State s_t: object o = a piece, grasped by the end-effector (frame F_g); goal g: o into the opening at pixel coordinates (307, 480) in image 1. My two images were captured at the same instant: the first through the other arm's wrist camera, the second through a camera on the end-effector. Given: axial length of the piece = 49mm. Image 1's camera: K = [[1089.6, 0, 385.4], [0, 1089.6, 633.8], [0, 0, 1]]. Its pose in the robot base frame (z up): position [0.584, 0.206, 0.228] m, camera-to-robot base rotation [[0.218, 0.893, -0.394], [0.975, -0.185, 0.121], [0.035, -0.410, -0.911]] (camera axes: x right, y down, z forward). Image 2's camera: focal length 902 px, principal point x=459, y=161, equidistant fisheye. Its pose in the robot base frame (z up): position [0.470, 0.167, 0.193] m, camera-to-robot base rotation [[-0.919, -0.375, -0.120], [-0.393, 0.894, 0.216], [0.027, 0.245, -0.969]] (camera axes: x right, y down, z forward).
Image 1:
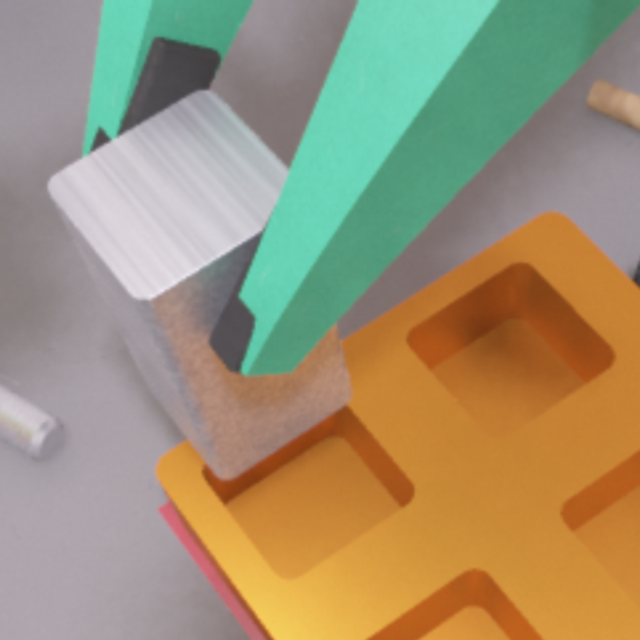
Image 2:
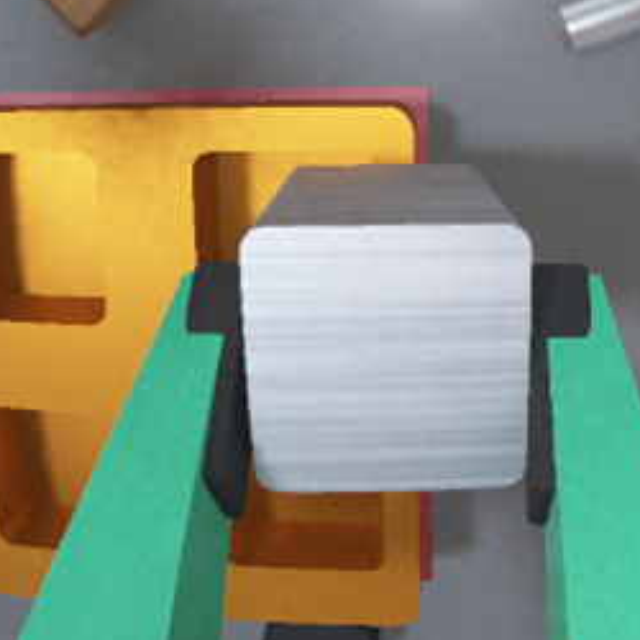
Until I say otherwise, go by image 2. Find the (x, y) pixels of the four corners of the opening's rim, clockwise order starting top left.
x=190, y=151, x=375, y=150, x=378, y=332, x=200, y=329

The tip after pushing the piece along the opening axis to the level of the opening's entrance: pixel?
x=388, y=244

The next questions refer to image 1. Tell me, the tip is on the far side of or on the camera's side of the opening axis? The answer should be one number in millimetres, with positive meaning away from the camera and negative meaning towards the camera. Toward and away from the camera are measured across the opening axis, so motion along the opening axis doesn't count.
+16.5

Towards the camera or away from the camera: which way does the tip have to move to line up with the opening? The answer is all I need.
towards

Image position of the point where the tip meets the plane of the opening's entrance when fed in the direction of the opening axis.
x=257, y=417

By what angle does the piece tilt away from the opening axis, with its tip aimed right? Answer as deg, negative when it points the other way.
+2

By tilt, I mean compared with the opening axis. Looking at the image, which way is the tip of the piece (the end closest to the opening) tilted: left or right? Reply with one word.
right

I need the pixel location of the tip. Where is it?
x=248, y=388

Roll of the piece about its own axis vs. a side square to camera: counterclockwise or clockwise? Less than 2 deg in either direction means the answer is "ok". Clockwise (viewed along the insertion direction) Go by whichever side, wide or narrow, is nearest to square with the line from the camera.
counterclockwise

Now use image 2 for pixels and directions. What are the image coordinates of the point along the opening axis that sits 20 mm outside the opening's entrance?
x=261, y=273

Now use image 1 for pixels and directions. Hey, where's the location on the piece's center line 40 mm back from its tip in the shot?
x=190, y=231

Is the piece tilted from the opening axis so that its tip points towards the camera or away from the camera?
towards

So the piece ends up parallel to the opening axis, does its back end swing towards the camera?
yes

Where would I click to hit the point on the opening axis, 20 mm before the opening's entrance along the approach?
x=292, y=425

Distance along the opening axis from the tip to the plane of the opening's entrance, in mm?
10.0 mm

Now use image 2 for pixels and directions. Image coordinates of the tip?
x=384, y=258

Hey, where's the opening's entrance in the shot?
x=284, y=243

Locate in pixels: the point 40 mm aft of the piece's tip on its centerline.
x=387, y=339

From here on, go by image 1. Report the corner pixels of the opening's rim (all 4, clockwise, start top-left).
x=195, y=467, x=328, y=381, x=422, y=494, x=285, y=587
